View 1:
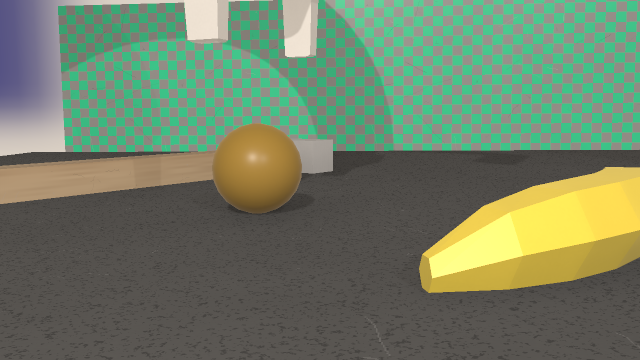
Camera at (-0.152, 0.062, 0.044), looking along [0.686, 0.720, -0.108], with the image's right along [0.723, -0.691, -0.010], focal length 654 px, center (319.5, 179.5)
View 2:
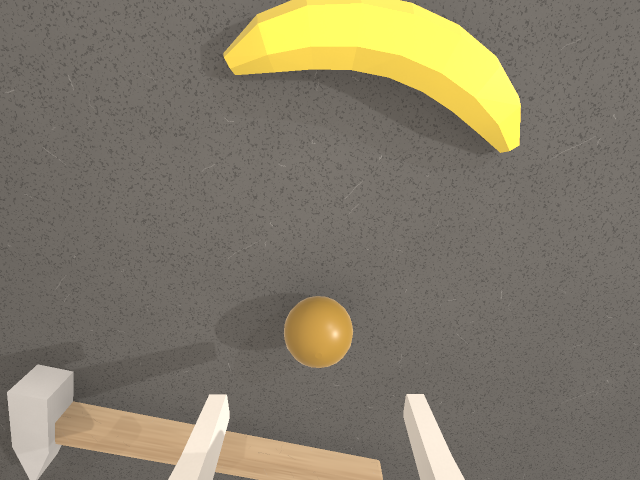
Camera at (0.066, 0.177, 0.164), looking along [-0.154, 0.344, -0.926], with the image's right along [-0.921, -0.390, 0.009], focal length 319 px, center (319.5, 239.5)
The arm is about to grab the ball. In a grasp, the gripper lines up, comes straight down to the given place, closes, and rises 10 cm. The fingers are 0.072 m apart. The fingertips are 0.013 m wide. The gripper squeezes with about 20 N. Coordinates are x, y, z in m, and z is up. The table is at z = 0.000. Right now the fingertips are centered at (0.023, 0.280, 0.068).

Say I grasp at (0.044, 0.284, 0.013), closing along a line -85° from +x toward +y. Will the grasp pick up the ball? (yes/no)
no
